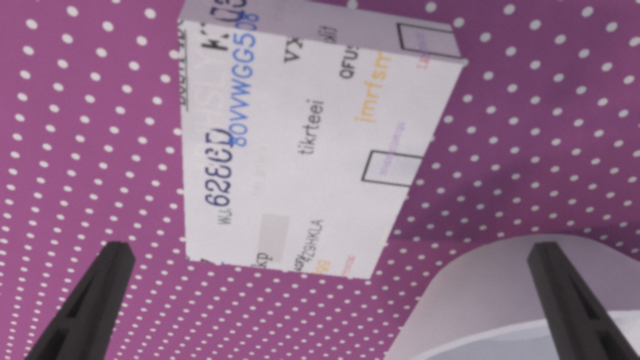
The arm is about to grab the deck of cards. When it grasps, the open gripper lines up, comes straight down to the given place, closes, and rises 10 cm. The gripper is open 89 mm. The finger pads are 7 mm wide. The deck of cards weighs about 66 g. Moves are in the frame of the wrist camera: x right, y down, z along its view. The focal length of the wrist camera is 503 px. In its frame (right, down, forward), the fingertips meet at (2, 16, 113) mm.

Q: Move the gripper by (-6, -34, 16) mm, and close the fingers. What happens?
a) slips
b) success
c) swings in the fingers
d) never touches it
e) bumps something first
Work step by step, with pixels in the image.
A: Open fingertips: (133, 110) and (480, 109)
Their height above the table: 6 mm
Way in: clear.
The fingers overlap it by 11 mm from their tips.
Width at the pads: 60 mm
Once gripped, the pads press on it about 10° from head-on.
Weight: about 66 g
Center of mass: (298, 159), 15 mm horizontally from the middle of where it's gripped
The pads can hold that.
Answer: b

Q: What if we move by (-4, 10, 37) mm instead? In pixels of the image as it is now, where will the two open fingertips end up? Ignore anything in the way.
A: (166, 266) and (465, 267)
